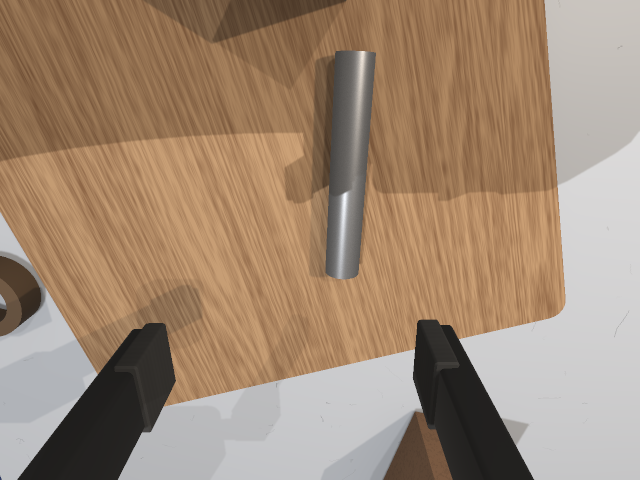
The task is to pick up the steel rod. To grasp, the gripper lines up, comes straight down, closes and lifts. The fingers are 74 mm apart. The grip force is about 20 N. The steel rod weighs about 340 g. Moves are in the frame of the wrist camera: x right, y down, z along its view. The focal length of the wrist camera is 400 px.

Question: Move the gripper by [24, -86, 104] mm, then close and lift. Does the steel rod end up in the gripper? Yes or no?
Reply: Yes
